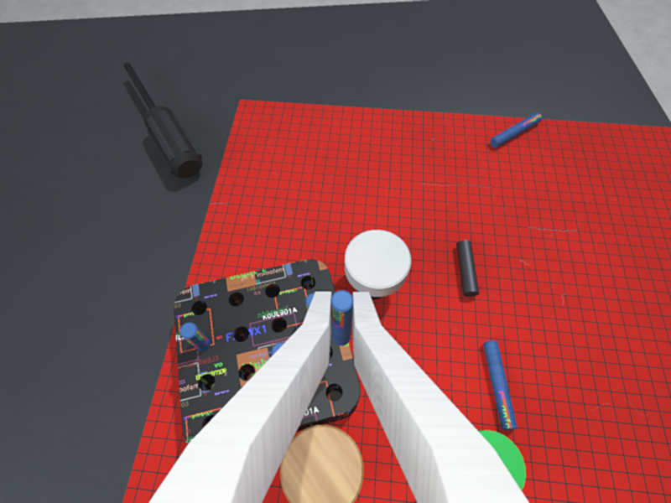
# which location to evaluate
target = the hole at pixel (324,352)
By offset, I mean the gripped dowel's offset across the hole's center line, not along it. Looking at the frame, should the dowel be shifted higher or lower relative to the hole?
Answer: Higher

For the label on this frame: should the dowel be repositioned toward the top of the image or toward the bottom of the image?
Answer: Top

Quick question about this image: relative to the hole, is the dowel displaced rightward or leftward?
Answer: It's displaced rightward.

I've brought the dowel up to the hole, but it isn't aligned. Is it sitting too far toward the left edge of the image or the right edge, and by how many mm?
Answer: The right edge, 8.8 mm
